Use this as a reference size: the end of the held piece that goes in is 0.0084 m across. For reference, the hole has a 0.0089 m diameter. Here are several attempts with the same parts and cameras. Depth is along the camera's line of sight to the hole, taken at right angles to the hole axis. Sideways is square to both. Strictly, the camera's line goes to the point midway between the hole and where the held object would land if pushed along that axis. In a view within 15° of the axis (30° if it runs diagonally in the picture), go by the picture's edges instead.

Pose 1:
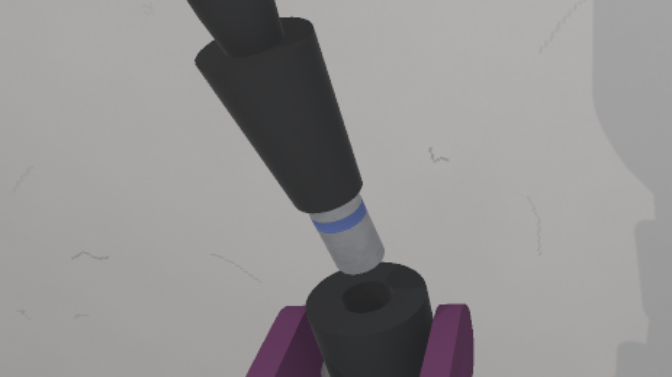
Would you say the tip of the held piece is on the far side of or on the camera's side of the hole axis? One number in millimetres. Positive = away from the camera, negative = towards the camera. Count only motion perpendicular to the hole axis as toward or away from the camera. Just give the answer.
+1.8
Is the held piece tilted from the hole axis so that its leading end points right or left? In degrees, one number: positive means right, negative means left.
+8.6
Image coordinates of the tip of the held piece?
[361, 258]

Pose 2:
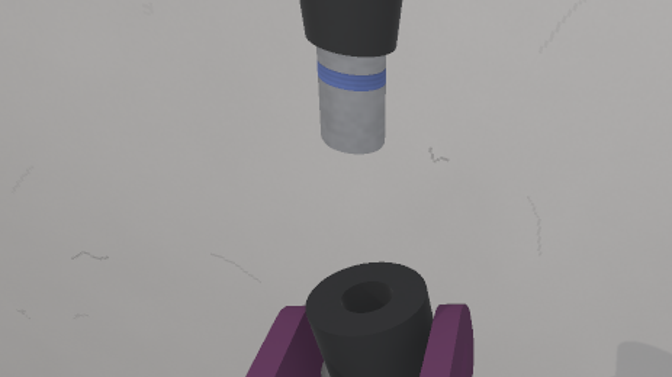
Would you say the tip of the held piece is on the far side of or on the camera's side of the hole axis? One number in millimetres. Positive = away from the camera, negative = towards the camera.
-5.1
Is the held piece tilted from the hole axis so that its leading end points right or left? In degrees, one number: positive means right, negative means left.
-12.2
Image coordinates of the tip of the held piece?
[353, 140]

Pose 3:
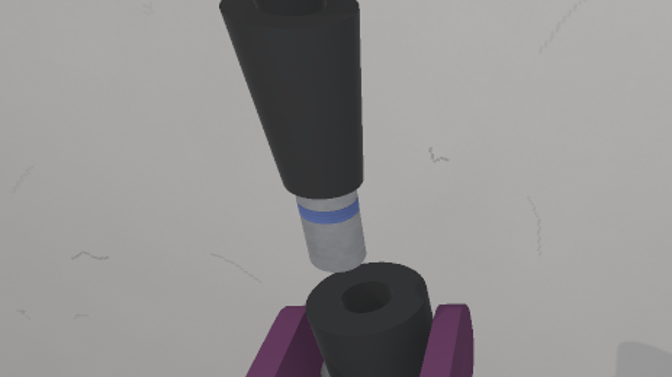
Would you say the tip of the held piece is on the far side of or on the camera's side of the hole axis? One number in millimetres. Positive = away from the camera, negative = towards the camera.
-4.7
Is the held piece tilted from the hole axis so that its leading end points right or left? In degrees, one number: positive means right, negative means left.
-5.5
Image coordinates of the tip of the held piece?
[338, 256]

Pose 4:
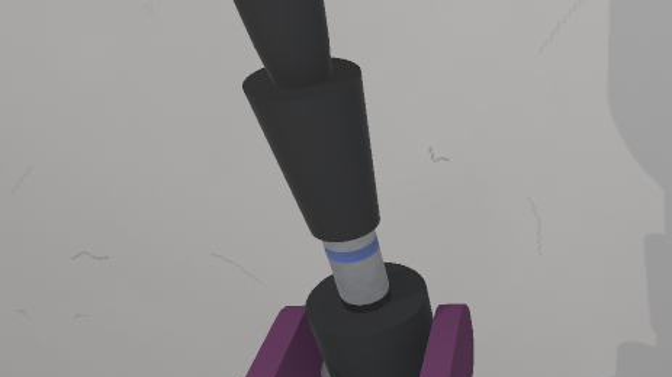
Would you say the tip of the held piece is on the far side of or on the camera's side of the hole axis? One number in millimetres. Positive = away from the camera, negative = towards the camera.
0.0
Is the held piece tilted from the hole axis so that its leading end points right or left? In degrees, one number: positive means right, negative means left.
0.0
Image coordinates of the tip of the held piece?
[365, 290]

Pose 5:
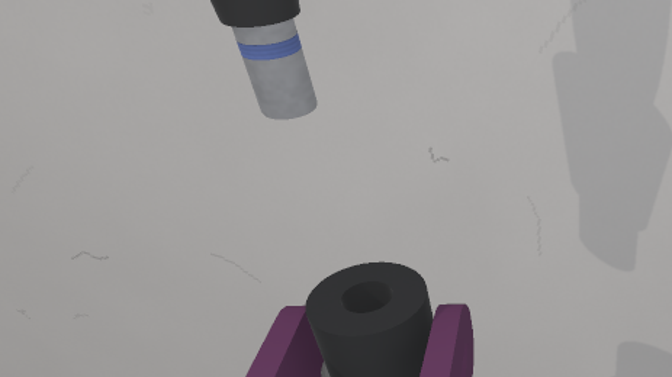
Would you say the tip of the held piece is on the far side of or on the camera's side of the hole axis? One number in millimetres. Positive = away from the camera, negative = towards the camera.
+12.4
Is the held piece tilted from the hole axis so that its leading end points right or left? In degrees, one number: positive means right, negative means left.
0.0
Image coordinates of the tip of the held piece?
[290, 108]
